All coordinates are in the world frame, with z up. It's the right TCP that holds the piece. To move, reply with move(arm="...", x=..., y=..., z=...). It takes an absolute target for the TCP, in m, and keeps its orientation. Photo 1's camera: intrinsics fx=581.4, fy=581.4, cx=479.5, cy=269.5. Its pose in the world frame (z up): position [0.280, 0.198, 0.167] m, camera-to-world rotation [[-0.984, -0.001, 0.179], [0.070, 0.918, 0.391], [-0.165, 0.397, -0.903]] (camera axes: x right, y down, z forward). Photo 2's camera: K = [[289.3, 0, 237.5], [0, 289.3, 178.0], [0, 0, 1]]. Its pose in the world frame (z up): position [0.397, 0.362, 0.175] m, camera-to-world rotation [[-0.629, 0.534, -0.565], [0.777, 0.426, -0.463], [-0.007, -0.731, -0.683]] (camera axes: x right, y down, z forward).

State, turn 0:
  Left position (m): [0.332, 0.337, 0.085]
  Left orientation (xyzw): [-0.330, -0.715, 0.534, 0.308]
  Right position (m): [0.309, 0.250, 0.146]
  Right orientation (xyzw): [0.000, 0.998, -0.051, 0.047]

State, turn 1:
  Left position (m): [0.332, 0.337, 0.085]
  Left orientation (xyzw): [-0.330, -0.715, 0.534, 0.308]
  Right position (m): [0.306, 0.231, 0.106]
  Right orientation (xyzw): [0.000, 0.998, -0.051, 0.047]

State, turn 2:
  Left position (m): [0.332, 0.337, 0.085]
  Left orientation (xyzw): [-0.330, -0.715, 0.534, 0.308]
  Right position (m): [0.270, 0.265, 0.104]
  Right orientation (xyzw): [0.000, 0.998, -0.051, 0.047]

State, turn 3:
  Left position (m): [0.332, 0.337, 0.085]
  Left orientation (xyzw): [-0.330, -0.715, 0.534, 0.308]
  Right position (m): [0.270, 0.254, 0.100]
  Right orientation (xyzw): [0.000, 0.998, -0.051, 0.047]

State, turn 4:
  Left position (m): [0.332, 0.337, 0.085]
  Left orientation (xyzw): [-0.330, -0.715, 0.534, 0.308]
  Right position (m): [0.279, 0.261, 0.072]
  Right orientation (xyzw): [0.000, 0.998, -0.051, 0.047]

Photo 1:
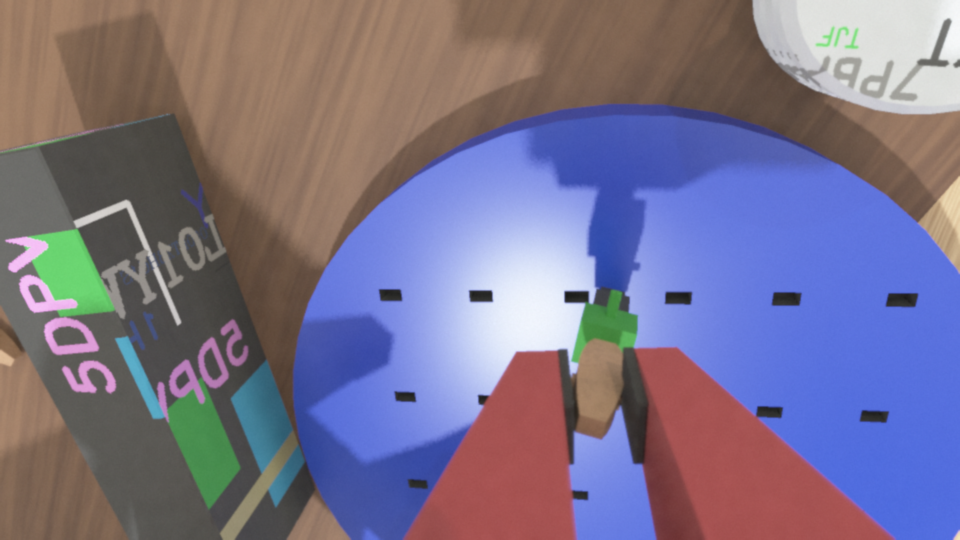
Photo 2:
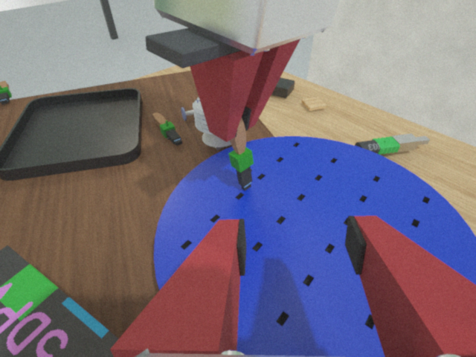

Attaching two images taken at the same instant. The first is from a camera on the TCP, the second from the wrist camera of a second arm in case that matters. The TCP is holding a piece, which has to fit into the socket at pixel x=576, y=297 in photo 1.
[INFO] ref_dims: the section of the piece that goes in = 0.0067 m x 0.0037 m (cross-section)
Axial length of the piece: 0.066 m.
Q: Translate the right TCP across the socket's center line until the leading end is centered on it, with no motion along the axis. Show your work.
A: Now at [0.279, 0.261, 0.072]
Move by [0.010, 0.001, 0.000]
x: 0.279 + 0.010 = 0.289
y: 0.261 + 0.001 = 0.262
z: 0.072 + 0.000 = 0.072
Final answer: move(arm="right", x=0.289, y=0.262, z=0.072)

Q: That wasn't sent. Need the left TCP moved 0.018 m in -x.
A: move(arm="left", x=0.314, y=0.337, z=0.085)

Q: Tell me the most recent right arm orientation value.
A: [0.000, 0.998, -0.051, 0.047]
